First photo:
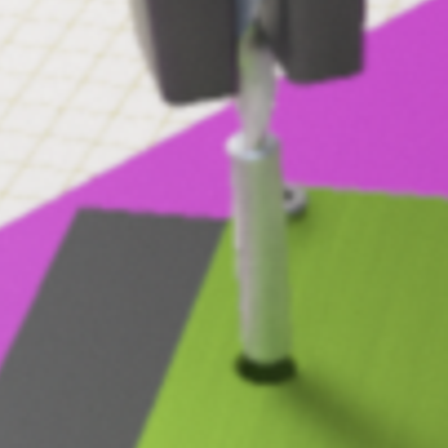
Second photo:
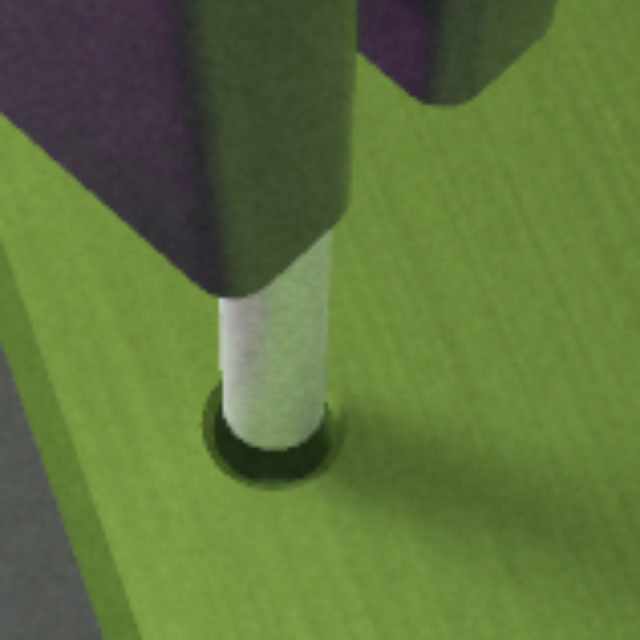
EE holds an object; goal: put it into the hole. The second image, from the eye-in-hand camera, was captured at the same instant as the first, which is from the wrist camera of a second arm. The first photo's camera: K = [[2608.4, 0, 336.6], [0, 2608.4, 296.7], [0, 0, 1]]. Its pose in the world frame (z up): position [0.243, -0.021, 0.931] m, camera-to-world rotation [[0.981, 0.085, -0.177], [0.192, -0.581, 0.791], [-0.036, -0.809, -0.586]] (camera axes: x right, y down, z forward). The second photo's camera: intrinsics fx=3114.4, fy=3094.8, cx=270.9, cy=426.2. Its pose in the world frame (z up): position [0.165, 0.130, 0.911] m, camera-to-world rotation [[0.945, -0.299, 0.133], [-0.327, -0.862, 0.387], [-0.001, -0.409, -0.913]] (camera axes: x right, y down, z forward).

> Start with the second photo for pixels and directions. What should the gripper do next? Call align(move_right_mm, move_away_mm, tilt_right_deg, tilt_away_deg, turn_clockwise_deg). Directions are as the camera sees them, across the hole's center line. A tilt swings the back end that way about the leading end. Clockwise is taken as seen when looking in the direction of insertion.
align(0.0, -0.2, 0, 0, 0)

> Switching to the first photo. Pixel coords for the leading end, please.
(268, 350)

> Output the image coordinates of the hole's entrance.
(268, 364)

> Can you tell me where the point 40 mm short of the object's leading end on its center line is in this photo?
(247, 24)

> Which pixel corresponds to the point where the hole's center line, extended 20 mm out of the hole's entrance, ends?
(258, 209)

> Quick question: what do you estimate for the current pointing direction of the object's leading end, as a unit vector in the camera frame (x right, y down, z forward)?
[0.04, 0.81, 0.59]

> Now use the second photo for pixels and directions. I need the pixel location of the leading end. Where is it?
(273, 407)

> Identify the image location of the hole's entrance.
(274, 424)

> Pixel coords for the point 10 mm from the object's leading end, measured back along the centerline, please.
(274, 324)

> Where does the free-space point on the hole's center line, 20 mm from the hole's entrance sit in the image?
(273, 250)

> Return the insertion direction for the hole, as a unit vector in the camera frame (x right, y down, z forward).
[0.00, 0.41, 0.91]

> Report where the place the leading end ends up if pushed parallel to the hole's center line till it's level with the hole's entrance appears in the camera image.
(273, 421)

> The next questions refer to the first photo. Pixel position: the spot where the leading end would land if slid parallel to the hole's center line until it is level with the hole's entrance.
(269, 363)

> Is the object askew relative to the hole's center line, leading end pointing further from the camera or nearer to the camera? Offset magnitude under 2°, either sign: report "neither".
neither
